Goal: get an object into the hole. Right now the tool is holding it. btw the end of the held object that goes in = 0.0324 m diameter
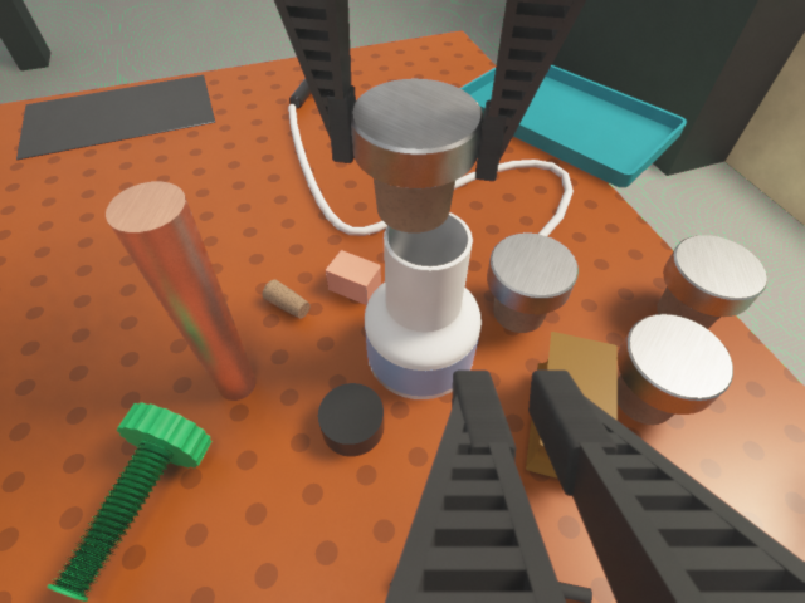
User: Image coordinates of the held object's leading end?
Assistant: (413, 207)

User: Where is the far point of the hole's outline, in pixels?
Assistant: (429, 209)

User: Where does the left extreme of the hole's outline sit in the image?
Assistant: (388, 234)

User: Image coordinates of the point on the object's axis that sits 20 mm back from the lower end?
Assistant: (414, 167)

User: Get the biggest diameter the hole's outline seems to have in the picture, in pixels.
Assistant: 80

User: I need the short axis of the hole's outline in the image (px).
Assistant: 57

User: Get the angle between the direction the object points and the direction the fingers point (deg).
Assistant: 4

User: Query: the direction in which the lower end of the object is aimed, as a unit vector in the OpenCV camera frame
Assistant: [-0.01, 0.63, 0.78]

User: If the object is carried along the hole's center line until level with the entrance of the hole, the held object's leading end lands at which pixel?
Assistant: (412, 224)

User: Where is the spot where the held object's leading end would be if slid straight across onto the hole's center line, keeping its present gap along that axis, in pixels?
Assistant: (429, 219)

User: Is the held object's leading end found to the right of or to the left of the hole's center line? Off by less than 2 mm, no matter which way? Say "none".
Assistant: Left

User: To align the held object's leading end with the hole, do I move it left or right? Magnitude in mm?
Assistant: 6.6 mm right

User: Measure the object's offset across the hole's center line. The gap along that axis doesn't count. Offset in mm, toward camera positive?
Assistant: -6.8 mm

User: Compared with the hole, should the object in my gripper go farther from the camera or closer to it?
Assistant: It should go closer to the camera.
